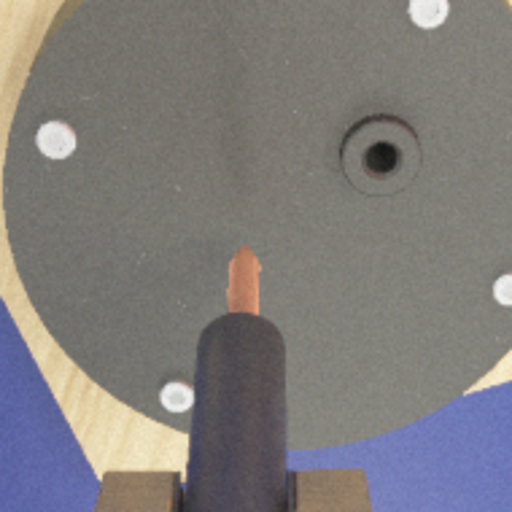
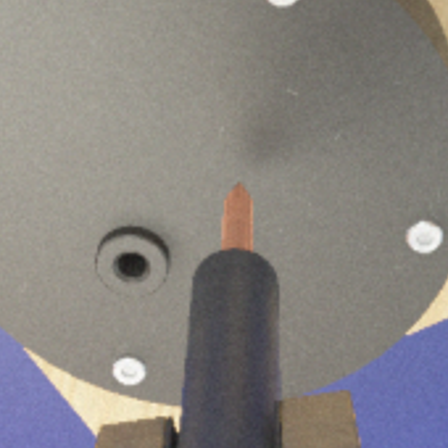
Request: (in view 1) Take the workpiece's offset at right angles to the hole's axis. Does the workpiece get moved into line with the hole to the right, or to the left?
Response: right
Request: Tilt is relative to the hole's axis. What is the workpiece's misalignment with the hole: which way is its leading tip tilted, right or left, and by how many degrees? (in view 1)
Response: Right, 2 degrees
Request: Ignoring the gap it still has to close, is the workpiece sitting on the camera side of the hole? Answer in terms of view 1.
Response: No
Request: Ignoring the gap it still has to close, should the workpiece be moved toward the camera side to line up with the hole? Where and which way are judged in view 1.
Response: Yes
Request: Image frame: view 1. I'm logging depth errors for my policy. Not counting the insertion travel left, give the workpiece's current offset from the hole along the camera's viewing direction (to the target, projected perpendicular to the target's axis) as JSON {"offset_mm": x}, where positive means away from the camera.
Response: {"offset_mm": 11.4}
